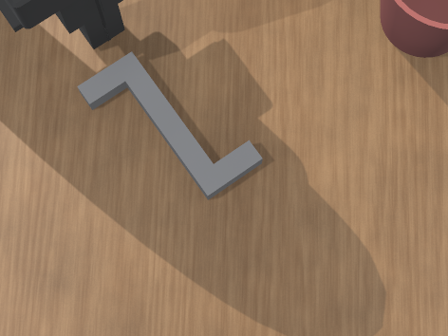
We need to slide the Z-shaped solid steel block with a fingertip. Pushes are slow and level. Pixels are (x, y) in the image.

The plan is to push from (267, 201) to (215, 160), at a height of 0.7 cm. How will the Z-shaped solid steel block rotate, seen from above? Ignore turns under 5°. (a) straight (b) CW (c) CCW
a

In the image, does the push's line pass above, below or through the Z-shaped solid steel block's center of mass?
Through it

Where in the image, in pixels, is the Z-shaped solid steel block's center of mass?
(169, 124)

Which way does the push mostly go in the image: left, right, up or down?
left
